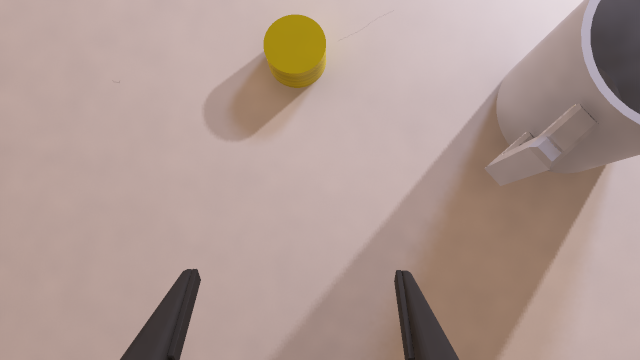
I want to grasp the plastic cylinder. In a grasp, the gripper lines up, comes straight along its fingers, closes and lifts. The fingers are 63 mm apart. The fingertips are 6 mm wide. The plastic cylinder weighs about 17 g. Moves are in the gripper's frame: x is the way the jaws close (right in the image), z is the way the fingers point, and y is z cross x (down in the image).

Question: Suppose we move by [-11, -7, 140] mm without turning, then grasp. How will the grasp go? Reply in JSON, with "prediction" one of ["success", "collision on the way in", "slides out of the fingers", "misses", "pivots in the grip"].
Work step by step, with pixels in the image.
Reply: Open fingertips: [235, 59] and [347, 59]
Their height above the table: 11 mm
Way in: clear.
The fingers overlap it by 16 mm from their tips.
Width at the pads: 32 mm
Once gripped, the pads press on it about 10° from head-on.
Weight: about 17 g
Center of mass: [296, 52]
The pads can hold that.
Answer: {"prediction": "success"}

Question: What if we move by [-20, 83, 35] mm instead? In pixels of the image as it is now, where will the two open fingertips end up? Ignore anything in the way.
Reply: [207, 315] and [330, 316]

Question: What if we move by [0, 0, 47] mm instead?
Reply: [226, 177] and [381, 177]

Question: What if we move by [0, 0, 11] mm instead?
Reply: [206, 247] and [391, 248]

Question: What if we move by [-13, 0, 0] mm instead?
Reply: [158, 273] and [352, 274]

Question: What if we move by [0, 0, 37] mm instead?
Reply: [221, 194] and [383, 195]

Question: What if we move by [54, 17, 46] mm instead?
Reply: [357, 208] and [505, 208]
